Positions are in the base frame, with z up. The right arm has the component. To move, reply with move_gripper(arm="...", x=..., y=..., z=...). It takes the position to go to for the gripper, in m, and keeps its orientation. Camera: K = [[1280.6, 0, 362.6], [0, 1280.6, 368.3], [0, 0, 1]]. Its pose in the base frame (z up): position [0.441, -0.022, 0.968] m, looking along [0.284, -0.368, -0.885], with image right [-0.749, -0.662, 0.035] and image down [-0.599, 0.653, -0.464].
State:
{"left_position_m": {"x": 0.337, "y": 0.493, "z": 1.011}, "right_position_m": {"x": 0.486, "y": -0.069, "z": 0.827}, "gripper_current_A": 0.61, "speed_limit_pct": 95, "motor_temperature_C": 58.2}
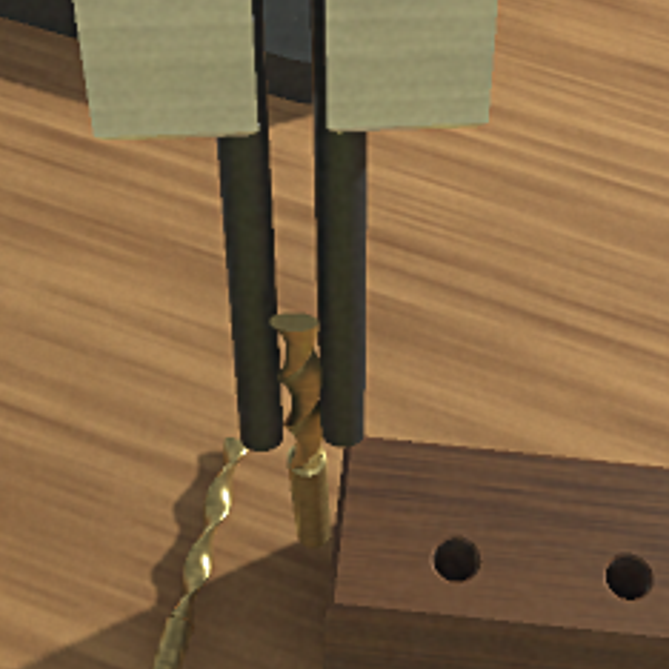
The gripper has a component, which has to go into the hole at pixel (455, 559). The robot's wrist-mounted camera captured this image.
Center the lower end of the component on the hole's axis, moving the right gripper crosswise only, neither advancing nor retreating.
move_gripper(arm="right", x=0.468, y=-0.081, z=0.827)
